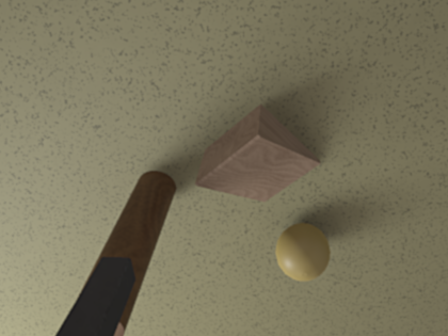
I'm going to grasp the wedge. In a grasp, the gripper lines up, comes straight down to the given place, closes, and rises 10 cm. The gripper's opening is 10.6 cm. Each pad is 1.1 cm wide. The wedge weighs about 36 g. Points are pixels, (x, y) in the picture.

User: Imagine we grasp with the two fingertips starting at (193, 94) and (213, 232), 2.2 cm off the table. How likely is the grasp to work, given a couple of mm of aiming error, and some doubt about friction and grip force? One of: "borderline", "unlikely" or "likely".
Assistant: unlikely
